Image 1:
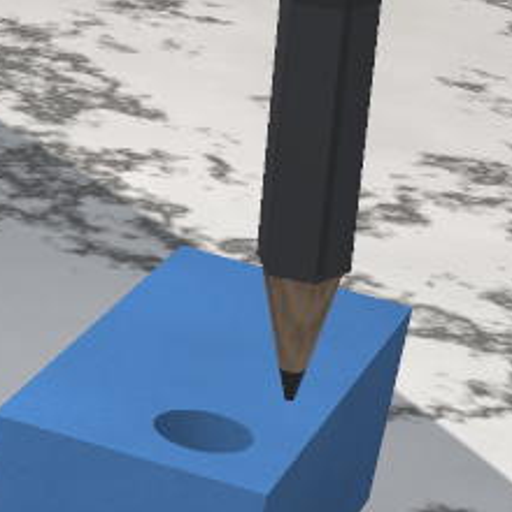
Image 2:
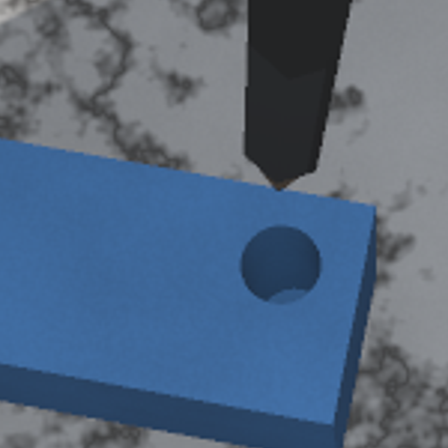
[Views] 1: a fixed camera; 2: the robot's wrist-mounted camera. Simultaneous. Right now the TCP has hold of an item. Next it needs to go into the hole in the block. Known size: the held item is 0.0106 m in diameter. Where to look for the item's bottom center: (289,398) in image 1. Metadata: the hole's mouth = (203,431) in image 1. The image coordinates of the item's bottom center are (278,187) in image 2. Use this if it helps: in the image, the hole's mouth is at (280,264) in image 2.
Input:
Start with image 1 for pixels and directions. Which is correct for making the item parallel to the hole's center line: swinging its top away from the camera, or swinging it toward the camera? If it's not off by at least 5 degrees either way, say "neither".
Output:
Away
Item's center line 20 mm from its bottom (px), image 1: (305,238)
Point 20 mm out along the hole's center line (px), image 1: (235,268)
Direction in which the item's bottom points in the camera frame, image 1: [-0.02, 0.87, 0.50]
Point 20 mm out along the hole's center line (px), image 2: (267,207)
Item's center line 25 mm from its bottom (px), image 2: (287,117)
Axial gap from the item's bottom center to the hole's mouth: 6.1 mm
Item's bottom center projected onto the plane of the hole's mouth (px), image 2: (282,205)
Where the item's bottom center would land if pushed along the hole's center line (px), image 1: (279,447)
